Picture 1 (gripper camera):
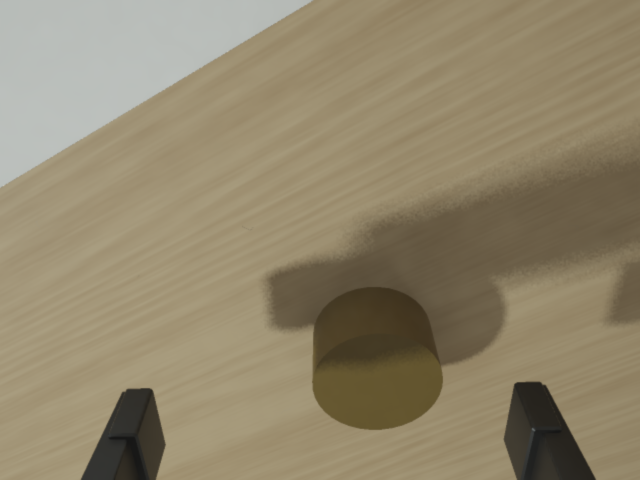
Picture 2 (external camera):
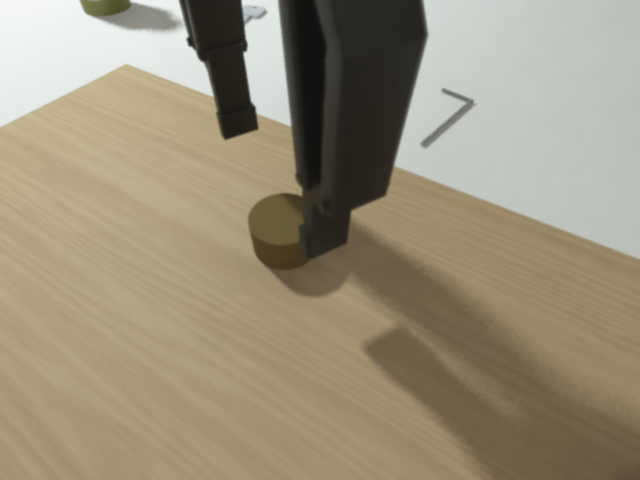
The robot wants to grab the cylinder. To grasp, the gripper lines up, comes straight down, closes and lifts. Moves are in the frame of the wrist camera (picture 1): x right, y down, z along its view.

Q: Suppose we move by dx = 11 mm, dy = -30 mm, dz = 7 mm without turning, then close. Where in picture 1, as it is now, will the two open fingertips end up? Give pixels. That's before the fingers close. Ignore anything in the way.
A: [208, 299] and [540, 292]

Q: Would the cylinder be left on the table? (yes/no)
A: yes

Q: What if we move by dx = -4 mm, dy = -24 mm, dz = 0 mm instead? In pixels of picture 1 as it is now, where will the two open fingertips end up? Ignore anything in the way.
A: [145, 323] and [493, 316]

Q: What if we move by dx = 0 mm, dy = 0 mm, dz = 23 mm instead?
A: [181, 393] and [483, 388]

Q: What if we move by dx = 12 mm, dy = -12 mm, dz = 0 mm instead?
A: [205, 370] and [553, 364]

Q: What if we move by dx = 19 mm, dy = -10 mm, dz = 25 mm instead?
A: [245, 357] and [544, 352]
